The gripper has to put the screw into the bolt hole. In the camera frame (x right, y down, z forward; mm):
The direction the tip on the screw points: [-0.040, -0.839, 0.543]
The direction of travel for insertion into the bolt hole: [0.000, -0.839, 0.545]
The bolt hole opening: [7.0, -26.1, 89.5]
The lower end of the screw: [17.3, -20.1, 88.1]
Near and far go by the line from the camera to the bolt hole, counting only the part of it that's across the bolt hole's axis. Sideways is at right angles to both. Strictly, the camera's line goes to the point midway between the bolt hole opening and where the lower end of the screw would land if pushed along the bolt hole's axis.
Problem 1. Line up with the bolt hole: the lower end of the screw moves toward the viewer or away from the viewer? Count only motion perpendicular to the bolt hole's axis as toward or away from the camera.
Toward
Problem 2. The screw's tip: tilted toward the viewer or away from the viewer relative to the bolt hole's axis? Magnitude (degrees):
Toward, 1 deg
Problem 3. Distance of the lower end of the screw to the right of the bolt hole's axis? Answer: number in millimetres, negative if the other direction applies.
9.7
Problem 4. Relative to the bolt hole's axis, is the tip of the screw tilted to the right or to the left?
Left
